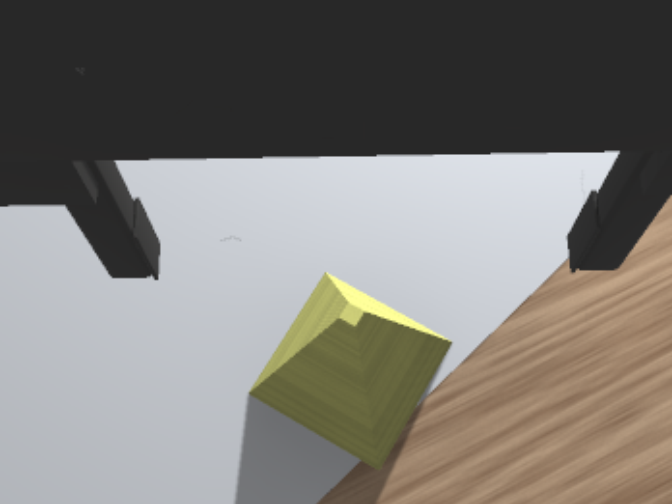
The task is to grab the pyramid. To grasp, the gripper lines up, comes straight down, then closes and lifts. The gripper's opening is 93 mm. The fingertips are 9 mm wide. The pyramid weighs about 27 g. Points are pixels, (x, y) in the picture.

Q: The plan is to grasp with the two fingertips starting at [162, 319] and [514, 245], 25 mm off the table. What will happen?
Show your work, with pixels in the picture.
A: Way in: clear.
The fingers overlap it by 5 mm from their tips.
They meet a corner or a slope.
That's too steep for friction to hold.
Answer: It slips out as the fingers close.
